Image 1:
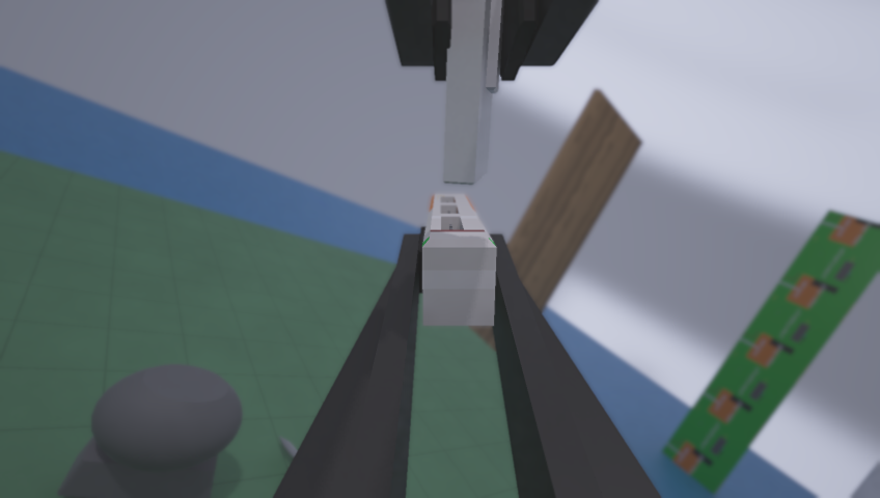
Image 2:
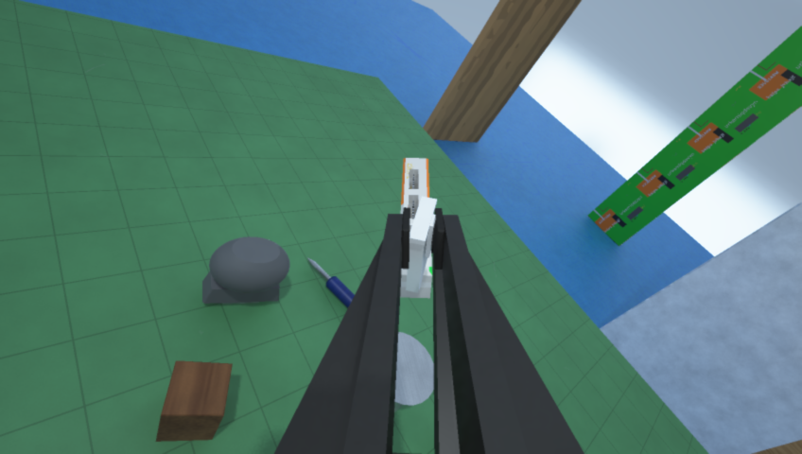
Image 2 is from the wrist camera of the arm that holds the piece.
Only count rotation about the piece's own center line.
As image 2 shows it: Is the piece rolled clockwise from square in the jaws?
yes
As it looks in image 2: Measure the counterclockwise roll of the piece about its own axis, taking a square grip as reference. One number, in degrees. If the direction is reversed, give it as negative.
-12.6
